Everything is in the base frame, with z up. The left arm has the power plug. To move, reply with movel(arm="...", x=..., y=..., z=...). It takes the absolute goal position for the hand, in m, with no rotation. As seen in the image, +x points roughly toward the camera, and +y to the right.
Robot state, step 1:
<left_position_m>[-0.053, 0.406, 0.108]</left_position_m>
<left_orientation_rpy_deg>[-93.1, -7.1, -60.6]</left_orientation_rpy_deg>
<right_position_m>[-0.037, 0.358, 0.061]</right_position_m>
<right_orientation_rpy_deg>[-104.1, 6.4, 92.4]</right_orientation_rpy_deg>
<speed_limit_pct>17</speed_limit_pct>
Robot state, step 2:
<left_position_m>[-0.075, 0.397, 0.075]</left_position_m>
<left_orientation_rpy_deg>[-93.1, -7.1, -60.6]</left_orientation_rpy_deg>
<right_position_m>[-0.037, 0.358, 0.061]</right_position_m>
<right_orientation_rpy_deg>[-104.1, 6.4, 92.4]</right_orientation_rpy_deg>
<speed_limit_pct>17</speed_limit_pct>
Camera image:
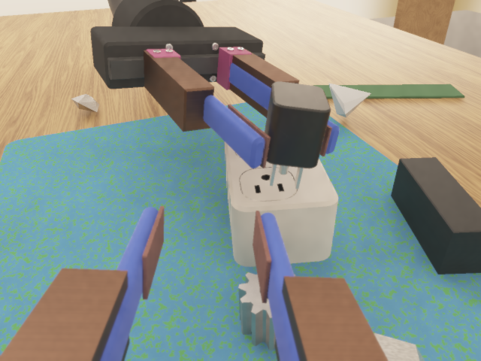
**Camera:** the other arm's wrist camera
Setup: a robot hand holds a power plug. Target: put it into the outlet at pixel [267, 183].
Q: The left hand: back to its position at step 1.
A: movel(arm="left", x=-0.053, y=0.406, z=0.108)
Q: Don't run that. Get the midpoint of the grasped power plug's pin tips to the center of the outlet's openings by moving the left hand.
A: movel(arm="left", x=-0.090, y=0.390, z=0.062)
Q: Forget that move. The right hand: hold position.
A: movel(arm="right", x=-0.037, y=0.358, z=0.061)
